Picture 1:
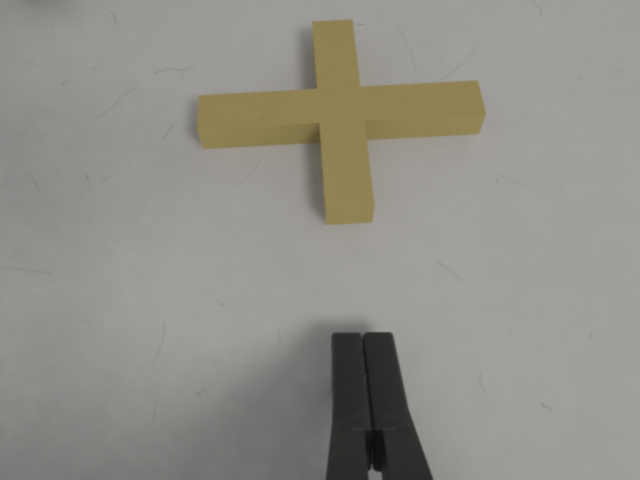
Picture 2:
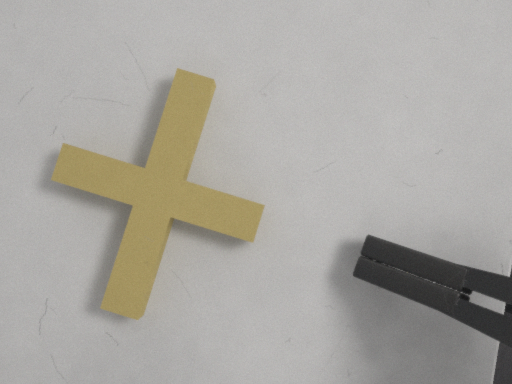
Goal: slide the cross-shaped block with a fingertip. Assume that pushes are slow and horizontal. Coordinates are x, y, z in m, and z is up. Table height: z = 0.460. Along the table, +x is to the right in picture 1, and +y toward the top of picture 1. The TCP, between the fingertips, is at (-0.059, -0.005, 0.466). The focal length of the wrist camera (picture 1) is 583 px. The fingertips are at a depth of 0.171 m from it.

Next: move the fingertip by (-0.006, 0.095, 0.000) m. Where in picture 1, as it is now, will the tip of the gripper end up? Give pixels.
(337, 101)

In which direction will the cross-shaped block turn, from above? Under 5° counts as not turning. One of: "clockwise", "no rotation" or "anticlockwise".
no rotation

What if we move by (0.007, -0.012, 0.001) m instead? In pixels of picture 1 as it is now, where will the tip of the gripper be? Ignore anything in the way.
(387, 390)

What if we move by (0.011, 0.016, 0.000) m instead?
(397, 299)
